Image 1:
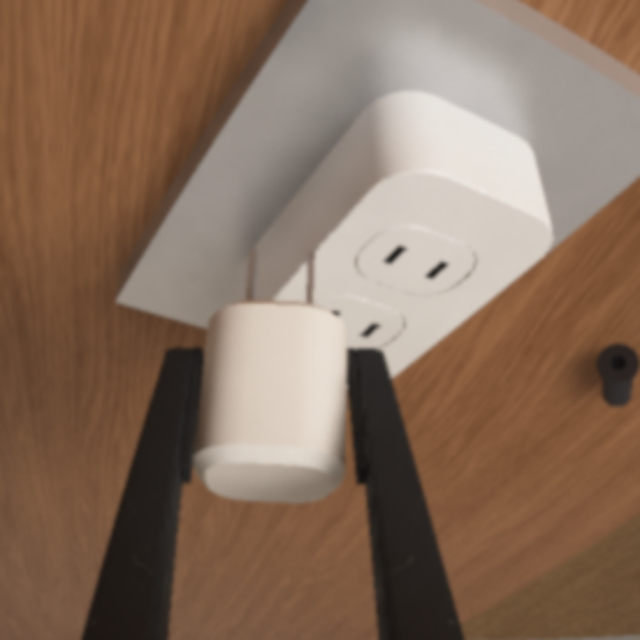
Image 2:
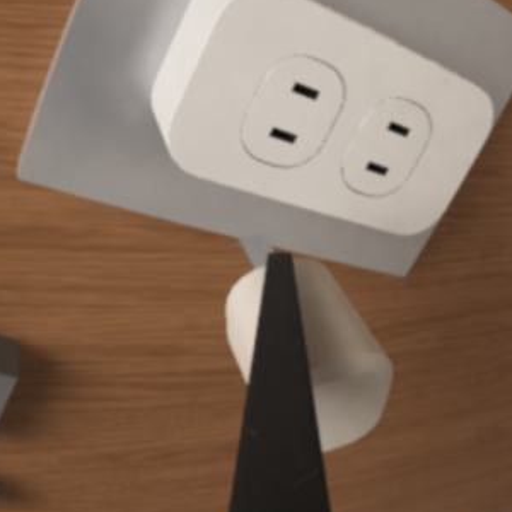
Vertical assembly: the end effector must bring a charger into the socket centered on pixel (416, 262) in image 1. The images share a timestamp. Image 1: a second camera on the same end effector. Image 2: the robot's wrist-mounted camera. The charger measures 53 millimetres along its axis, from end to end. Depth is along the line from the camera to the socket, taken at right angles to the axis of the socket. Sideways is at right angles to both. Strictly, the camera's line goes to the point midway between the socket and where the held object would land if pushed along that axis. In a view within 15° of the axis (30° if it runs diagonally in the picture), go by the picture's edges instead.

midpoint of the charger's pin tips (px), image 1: (282, 257)
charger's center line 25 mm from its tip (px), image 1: (276, 355)
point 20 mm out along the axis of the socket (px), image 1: (422, 330)
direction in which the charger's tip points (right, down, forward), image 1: [0.03, -0.83, 0.56]
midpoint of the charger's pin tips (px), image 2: (251, 257)
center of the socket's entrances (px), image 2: (294, 113)
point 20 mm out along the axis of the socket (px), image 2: (325, 147)
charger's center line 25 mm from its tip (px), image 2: (286, 322)
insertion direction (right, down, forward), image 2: [-0.33, -0.43, 0.84]
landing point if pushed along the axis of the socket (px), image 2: (239, 233)
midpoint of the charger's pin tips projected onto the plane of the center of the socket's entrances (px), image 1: (283, 219)
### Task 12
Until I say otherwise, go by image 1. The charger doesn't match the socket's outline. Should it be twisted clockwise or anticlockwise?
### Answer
clockwise
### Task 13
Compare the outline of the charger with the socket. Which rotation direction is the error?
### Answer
Counterclockwise
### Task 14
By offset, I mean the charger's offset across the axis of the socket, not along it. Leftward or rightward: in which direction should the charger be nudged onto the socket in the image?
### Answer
Rightward
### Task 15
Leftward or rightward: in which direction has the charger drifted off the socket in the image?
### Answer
Leftward
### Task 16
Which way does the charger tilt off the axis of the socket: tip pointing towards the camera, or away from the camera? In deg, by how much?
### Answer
1 degree towards
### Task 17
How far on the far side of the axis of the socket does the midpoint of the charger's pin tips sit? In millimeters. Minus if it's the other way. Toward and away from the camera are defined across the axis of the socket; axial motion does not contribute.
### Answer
-18.6
